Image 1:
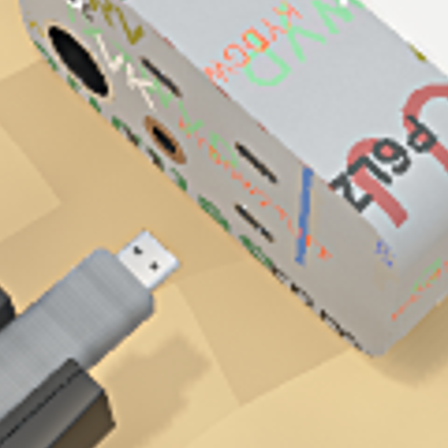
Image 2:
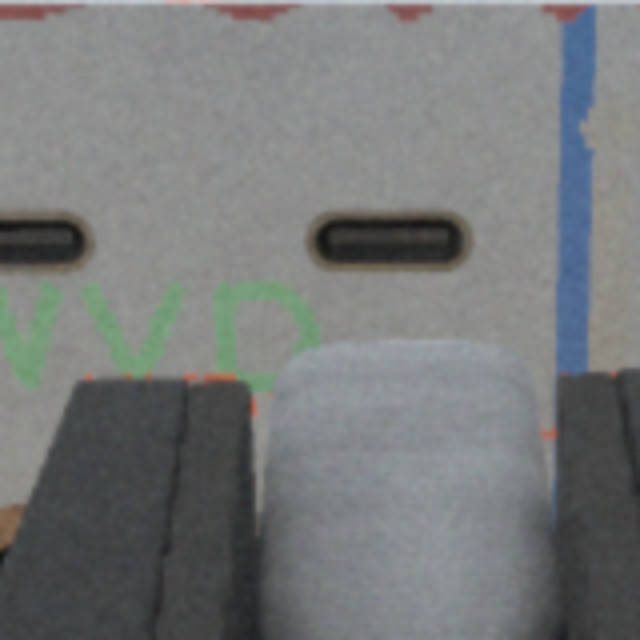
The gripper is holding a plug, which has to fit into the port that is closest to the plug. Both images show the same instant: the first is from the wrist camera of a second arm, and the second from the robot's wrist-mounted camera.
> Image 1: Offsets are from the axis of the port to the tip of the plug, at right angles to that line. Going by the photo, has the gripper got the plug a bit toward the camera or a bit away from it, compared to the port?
A bit toward the camera, 1 mm.

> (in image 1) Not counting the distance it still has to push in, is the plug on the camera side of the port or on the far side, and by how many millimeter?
On the camera side, 1 mm.

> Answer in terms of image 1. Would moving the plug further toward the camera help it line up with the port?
No
